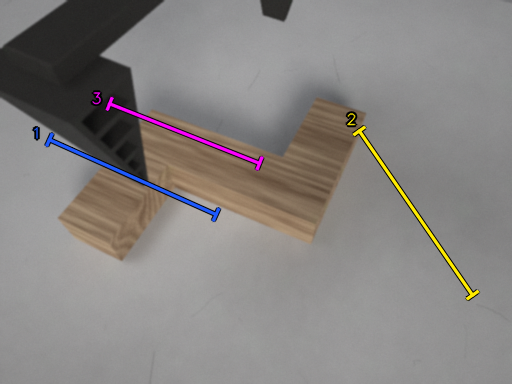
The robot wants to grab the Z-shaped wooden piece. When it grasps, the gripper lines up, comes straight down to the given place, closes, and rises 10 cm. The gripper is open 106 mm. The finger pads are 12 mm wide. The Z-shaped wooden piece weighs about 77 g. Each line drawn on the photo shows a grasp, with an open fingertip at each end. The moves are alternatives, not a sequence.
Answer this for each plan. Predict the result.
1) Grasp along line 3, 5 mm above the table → A finger hits the Z-shaped wooden piece on the way in.
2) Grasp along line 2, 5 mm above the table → A finger hits the Z-shaped wooden piece on the way in.
